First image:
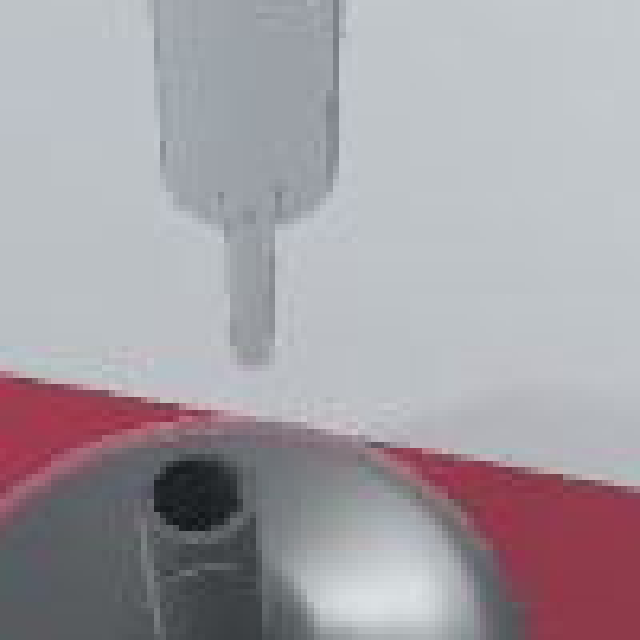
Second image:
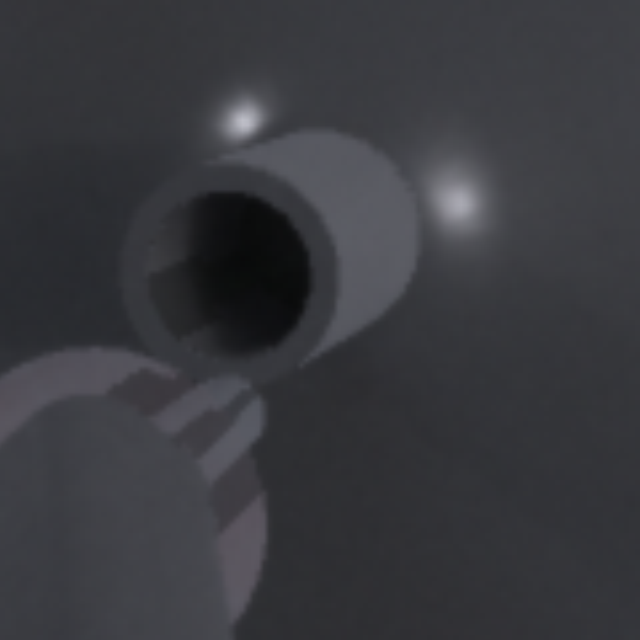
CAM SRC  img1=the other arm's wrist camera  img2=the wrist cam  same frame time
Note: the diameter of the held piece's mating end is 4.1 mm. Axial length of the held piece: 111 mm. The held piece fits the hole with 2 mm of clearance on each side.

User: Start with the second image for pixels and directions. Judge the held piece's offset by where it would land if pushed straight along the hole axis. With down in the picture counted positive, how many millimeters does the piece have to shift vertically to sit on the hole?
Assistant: -3.9 mm
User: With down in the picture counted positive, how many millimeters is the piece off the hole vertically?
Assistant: 3.9 mm
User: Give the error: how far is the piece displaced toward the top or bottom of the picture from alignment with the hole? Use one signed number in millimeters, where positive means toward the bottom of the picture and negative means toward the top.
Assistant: +3.9 mm
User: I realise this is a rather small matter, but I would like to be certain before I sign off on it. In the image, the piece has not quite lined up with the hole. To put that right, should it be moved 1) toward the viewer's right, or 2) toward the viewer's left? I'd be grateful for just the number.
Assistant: 2
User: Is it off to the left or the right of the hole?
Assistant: right
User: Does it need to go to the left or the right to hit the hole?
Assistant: left
